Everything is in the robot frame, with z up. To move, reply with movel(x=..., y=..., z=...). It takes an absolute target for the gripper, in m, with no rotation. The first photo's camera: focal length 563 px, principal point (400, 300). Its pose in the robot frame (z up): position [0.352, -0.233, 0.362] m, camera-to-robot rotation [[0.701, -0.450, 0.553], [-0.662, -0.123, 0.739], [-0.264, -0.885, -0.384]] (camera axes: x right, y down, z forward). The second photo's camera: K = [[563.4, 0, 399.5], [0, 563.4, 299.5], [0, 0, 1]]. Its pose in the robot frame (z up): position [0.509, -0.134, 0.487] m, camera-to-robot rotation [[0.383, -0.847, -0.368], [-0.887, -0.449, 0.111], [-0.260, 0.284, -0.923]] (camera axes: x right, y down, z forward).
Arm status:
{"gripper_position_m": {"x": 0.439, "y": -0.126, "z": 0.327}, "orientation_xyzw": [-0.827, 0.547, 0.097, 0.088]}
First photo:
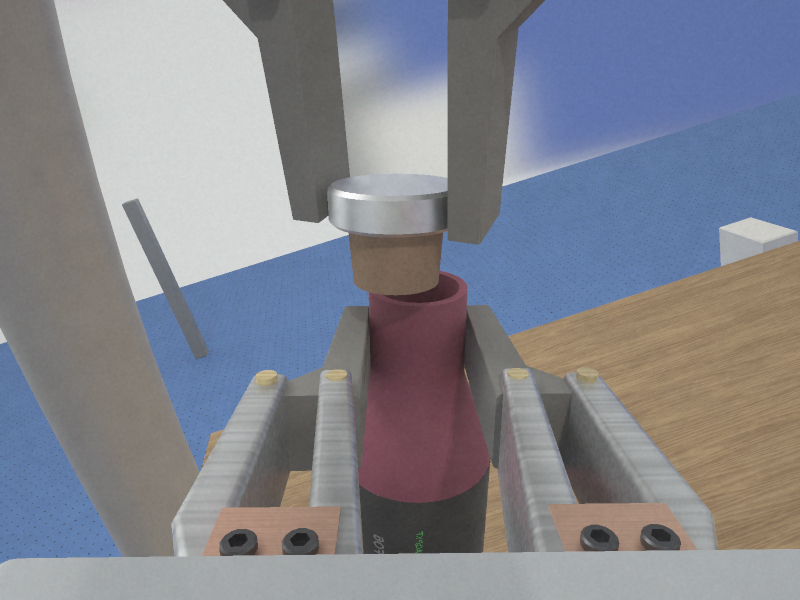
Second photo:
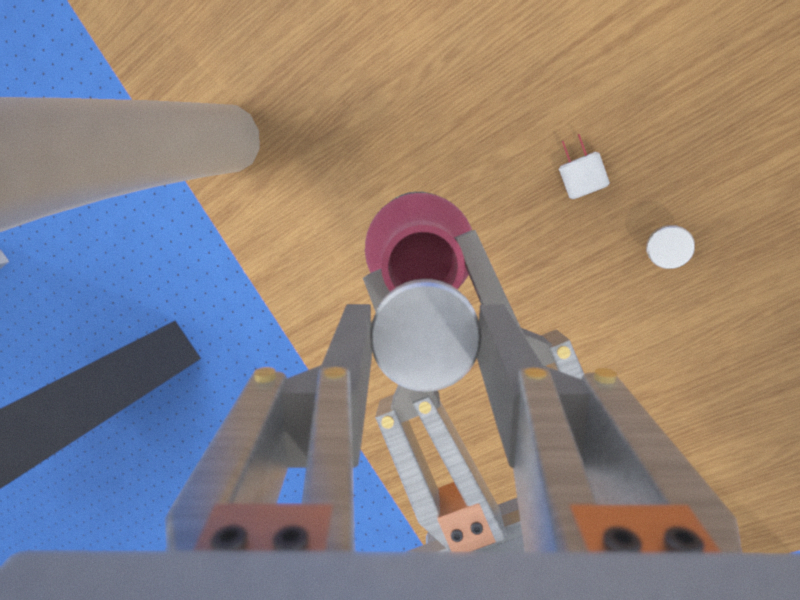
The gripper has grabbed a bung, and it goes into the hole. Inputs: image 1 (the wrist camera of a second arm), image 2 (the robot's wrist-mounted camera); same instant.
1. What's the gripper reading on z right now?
0.327
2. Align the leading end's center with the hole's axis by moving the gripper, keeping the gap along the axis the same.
movel(x=0.455, y=-0.118, z=0.325)
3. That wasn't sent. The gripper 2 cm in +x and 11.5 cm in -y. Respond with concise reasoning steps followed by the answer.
Now at {"x": 0.439, "y": -0.126, "z": 0.327}
Move by {"x": 0.020, "y": -0.115, "z": 0.000}
x: 0.439 + 0.020 = 0.459
y: -0.126 - 0.115 = -0.241
z: 0.327 + 0.000 = 0.327
Final answer: movel(x=0.459, y=-0.241, z=0.327)
